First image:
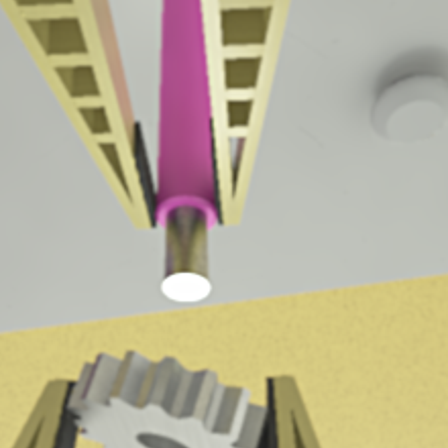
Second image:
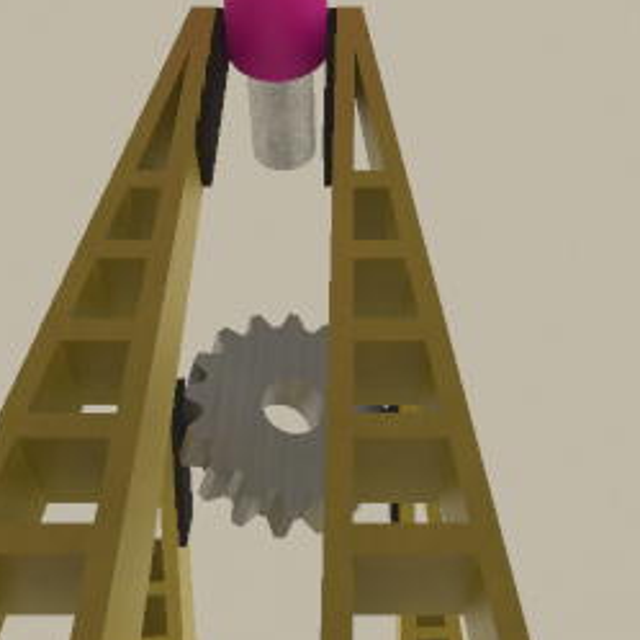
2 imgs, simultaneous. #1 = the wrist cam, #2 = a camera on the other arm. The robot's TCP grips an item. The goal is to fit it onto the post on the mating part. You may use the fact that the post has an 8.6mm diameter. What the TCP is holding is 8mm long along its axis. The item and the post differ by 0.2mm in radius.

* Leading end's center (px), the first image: (177, 401)
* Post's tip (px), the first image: (186, 287)
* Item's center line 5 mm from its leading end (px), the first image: (168, 430)
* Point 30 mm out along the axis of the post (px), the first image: (184, 430)
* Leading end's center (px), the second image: (293, 404)
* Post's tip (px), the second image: (284, 148)
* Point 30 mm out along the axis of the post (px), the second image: (293, 290)
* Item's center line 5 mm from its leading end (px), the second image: (284, 423)
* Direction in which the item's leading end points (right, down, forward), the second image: [0.28, -0.75, -0.60]
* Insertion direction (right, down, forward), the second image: [0.00, -0.78, -0.62]
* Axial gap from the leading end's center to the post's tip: 32.6 mm
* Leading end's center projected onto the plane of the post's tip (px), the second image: (282, 250)
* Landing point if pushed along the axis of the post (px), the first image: (180, 229)

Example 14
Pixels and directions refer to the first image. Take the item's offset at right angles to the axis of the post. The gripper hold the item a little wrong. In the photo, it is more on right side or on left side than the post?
Left side

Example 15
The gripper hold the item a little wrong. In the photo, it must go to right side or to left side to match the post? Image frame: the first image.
Right side

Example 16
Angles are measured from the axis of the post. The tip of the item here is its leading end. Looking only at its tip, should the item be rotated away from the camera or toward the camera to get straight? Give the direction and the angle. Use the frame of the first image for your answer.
Away from the camera, 2°

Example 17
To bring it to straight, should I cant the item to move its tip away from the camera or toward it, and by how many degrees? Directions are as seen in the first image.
Tip away from the camera, 2°

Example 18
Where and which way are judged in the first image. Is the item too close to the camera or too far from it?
Too close

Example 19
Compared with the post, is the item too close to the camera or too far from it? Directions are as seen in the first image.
Too close

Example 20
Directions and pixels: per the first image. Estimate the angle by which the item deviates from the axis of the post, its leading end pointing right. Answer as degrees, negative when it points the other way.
+16
